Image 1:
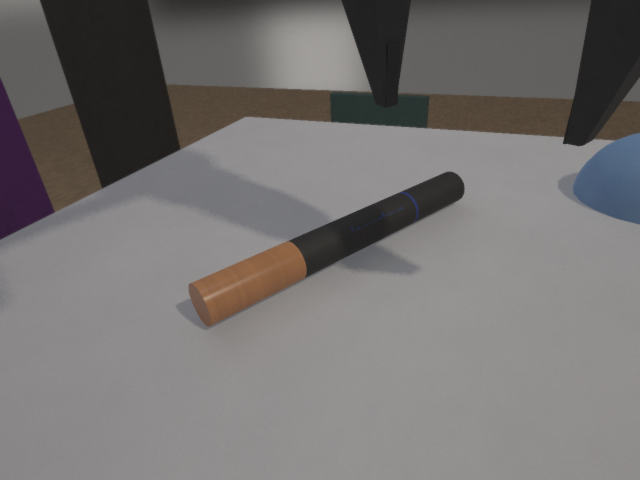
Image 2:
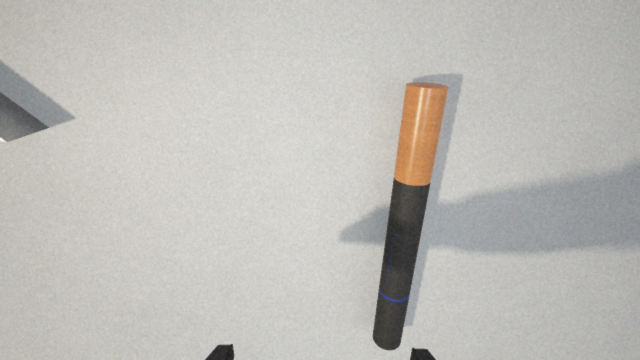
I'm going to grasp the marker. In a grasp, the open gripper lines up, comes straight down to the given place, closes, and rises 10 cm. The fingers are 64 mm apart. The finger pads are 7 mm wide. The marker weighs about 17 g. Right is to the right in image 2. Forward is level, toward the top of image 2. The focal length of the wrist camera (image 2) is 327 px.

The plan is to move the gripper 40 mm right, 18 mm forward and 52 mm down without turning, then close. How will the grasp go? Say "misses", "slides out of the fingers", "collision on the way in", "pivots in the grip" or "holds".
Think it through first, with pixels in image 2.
Open fingertips: [339, 230] and [472, 232]
Their height above the table: 8 mm
Way in: clear.
The fingers overlap it by 8 mm from their tips.
Width at the pads: 15 mm
Once gripped, the pads press on it head-on.
Weight: about 17 g
Center of mass: [403, 234], 1 mm horizontally from the middle of where it's gripped
The pads can hold that.
Answer: holds
